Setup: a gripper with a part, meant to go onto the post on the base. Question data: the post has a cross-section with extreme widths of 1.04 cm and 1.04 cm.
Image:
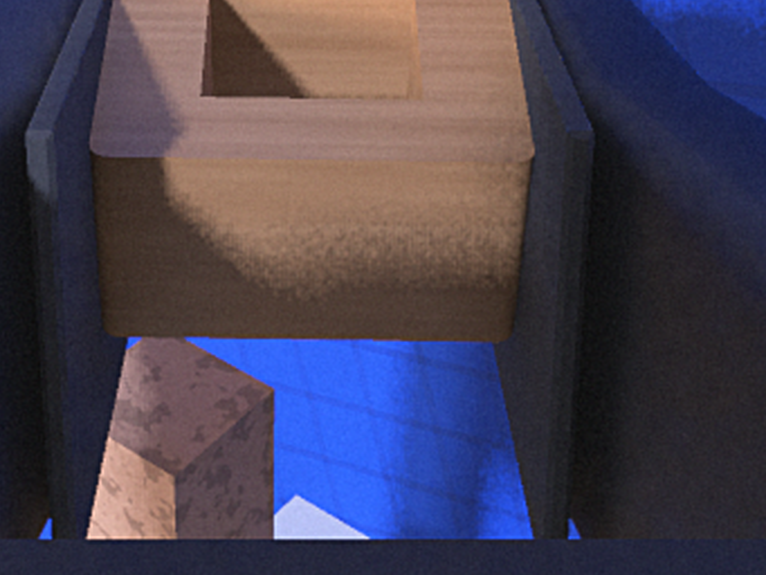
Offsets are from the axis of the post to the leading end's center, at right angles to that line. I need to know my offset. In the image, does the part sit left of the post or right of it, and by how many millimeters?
Right of it, 9.1 mm
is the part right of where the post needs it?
yes
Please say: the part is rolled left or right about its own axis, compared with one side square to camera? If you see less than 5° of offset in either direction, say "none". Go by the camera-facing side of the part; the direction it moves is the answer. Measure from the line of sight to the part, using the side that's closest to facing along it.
none
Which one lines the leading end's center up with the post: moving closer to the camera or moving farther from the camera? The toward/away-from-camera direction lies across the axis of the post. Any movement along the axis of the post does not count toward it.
Farther
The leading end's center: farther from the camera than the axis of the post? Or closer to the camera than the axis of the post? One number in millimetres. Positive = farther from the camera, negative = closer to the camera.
-2.6
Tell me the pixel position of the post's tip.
[166, 396]
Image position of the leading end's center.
[308, 215]
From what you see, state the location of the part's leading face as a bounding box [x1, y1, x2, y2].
[100, 104, 515, 346]
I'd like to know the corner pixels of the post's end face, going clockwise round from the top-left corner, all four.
[56, 405], [159, 324], [274, 388], [173, 476]
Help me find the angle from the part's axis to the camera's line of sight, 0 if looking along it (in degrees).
52
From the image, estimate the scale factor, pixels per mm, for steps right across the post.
14.9
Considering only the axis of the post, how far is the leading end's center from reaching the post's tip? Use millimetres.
17.5 mm
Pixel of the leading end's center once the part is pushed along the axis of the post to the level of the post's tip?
[303, 422]
